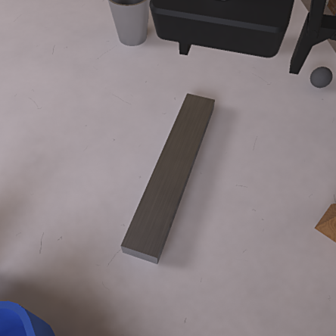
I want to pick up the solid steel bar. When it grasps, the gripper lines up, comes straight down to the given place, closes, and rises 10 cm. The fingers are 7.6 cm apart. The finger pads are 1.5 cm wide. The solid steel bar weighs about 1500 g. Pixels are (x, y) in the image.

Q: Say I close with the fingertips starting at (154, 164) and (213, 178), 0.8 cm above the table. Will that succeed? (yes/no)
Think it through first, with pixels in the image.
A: Way in: clear.
The fingers overlap it by 1.2 cm from their tips.
Width at the pads: 4.0 cm
Once gripped, the pads press on it head-on.
Weight: about 1500 g
Center of mass: (174, 167), 0.3 cm horizontally from the middle of where it's gripped
The pads can hold that.
Answer: yes
